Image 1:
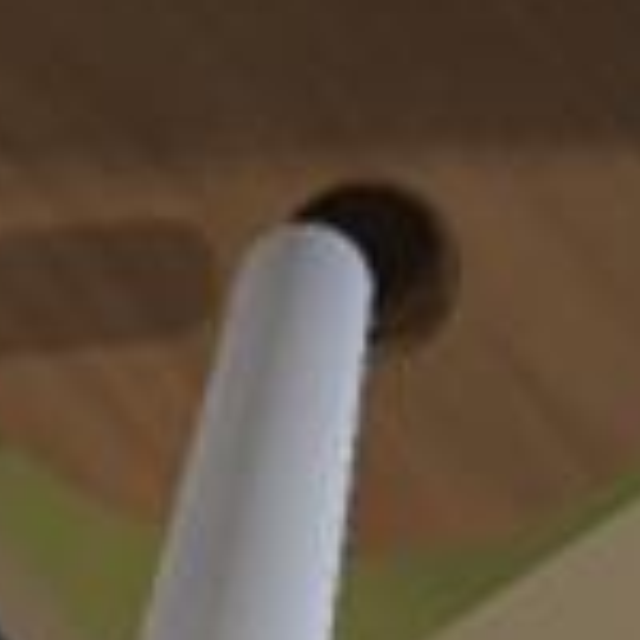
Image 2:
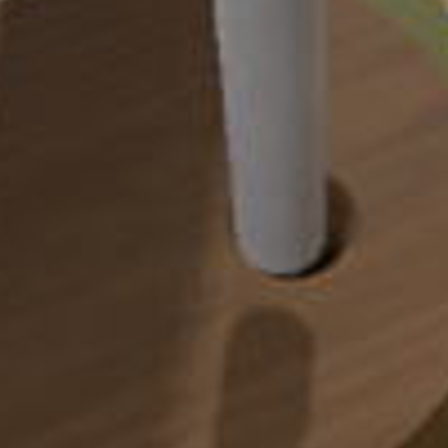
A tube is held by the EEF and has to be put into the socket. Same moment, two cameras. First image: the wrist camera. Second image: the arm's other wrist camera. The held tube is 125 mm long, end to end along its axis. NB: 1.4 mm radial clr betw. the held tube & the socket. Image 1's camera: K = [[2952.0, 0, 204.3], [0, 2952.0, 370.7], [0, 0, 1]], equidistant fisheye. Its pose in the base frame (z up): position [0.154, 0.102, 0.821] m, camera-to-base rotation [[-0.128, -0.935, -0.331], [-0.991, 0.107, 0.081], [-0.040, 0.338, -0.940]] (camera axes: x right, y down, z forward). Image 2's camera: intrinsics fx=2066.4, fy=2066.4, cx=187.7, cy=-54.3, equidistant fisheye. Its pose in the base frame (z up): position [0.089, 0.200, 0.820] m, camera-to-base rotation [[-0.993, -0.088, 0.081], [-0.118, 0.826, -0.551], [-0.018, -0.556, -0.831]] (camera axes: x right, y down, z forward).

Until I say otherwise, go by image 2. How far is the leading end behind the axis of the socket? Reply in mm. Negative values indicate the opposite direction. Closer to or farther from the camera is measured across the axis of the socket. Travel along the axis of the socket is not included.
-4
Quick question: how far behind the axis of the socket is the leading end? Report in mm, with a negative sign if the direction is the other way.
-4
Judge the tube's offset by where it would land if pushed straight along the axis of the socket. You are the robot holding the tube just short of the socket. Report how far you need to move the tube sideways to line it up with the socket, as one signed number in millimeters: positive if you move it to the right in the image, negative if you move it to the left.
+1 mm
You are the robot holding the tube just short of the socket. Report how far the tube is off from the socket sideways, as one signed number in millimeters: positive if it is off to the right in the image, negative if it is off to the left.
-1 mm
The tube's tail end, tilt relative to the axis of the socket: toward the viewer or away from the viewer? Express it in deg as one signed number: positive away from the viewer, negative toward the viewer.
-2
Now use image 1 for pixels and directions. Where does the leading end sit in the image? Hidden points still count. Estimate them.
[303, 288]
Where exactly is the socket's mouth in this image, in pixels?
[360, 271]
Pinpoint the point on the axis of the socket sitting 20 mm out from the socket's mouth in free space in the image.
[363, 371]
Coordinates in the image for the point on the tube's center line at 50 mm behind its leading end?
[249, 571]
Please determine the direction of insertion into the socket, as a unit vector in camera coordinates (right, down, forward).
[0.04, -0.34, 0.94]
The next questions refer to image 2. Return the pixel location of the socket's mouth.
[293, 224]
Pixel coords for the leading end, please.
[281, 232]
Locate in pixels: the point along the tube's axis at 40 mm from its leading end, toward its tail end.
[271, 35]
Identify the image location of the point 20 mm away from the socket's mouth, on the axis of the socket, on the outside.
[298, 130]
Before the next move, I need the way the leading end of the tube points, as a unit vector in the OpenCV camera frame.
[0.06, 0.52, 0.85]
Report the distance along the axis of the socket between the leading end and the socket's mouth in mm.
5 mm
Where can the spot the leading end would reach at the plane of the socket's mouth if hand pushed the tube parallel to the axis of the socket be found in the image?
[279, 255]
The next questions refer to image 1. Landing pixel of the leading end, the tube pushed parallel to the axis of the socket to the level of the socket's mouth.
[304, 263]
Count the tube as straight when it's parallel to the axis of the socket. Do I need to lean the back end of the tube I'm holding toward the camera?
No.
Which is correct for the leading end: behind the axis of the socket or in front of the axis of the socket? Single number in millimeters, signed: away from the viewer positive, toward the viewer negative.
-1
